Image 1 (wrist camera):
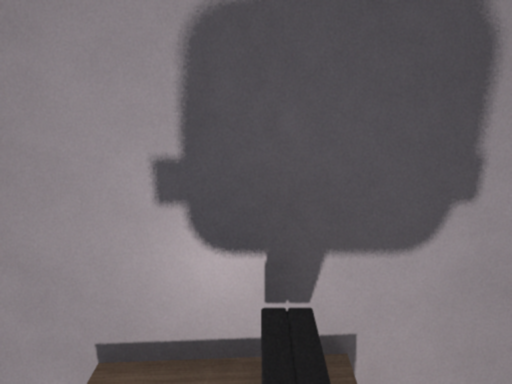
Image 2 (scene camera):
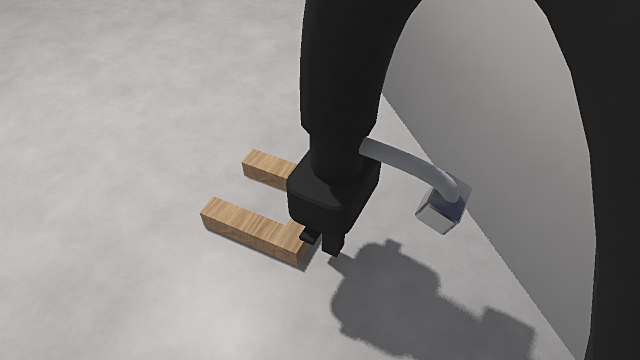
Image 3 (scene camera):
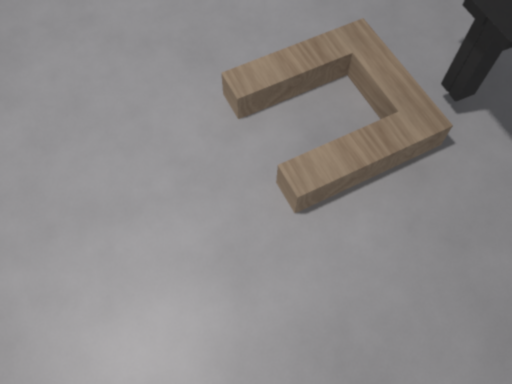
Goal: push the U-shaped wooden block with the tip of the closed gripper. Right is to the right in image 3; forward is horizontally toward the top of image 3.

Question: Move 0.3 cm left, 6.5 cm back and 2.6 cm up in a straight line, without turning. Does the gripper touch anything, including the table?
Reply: No.
